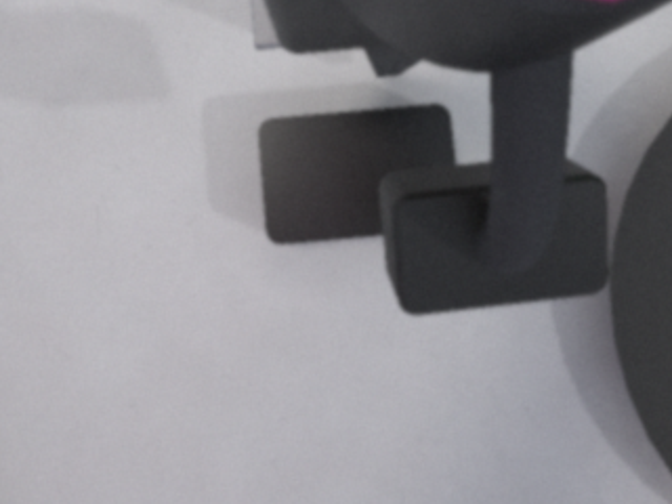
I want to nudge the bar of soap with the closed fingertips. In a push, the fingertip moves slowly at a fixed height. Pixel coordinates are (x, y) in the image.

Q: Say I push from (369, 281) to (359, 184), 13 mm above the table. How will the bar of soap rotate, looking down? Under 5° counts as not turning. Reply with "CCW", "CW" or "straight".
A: straight
